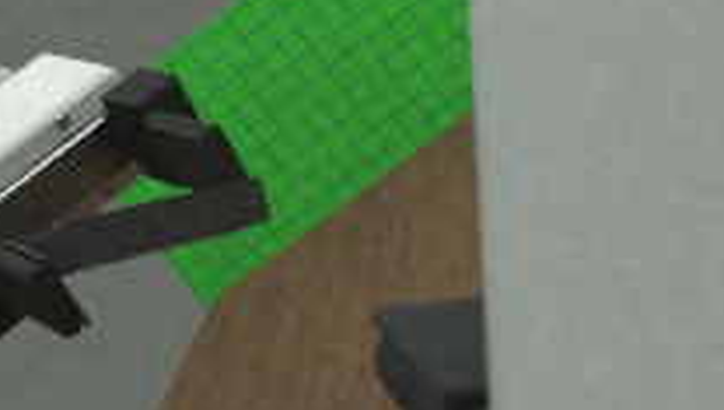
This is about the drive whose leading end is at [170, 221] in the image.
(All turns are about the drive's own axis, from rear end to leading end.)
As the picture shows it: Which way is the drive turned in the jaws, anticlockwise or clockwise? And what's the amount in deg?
25° clockwise
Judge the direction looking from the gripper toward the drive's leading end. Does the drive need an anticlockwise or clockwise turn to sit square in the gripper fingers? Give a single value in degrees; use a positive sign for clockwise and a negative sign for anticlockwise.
25
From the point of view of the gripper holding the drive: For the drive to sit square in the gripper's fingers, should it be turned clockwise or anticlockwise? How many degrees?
25° clockwise
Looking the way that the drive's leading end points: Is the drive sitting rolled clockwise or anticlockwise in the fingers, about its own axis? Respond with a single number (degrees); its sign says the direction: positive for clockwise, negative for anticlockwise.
-25
